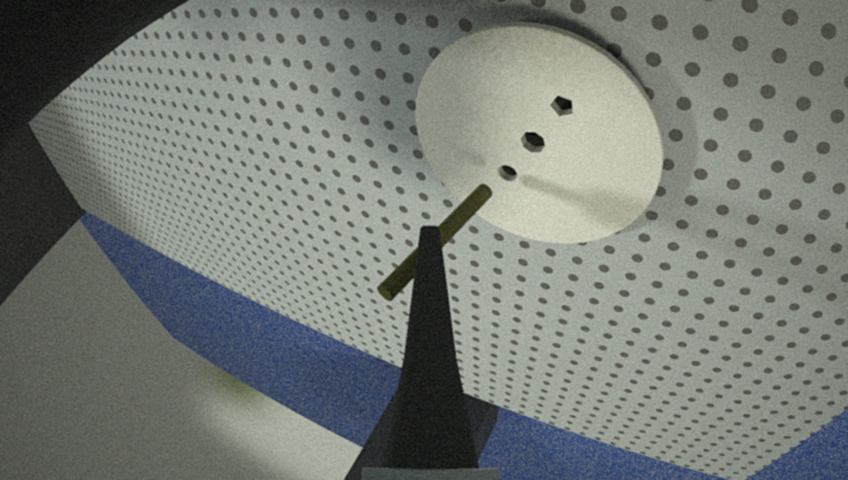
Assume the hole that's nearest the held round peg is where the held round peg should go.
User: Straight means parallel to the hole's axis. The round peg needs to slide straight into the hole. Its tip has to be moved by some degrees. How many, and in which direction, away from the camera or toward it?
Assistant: 3 degrees, away from the camera.
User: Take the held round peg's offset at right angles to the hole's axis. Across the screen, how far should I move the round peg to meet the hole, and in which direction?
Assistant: 4.0 mm to the right
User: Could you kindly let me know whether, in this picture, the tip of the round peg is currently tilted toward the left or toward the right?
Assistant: The tip is tilted toward the right.
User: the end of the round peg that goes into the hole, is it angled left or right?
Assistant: right
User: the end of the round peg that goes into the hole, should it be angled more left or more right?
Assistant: left
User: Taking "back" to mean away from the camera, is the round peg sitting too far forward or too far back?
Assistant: too far back
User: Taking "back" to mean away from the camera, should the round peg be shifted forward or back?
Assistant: forward
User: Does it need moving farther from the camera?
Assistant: No.
